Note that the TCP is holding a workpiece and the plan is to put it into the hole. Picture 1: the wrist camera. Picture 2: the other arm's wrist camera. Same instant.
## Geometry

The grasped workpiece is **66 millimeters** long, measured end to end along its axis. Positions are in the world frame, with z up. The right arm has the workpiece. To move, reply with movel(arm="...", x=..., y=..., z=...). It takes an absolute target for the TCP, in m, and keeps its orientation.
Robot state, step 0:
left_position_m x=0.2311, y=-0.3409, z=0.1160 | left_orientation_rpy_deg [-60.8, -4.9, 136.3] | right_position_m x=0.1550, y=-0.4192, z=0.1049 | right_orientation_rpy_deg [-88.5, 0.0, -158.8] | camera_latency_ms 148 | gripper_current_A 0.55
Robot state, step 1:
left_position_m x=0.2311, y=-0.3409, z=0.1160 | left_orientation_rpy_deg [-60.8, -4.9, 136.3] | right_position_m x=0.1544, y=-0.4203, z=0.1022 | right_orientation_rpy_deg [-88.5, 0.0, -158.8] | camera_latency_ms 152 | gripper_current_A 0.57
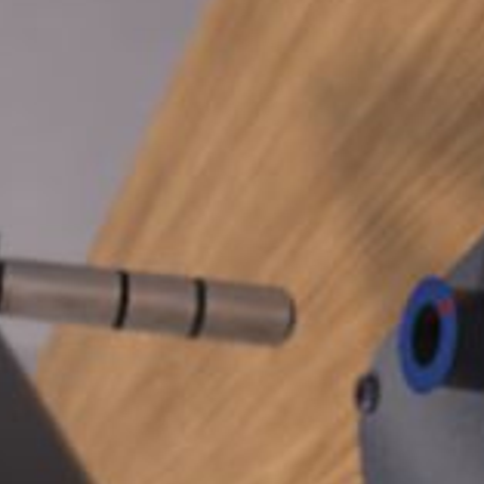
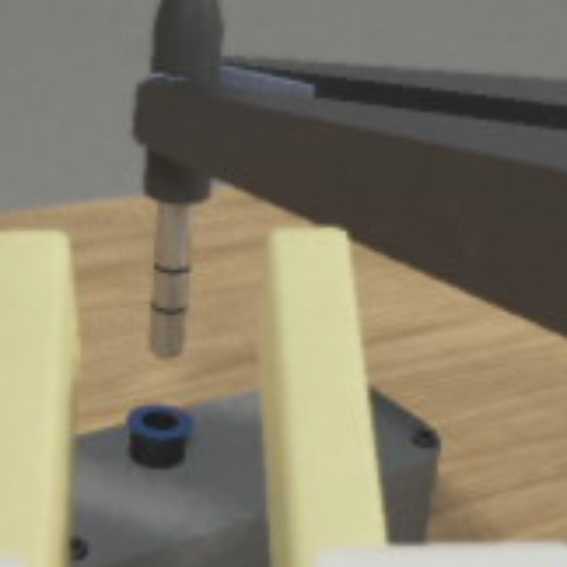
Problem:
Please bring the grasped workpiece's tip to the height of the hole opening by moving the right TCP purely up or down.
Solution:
movel(arm="right", x=0.1544, y=-0.4203, z=0.0888)

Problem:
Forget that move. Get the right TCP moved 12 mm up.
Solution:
movel(arm="right", x=0.1544, y=-0.4203, z=0.1142)
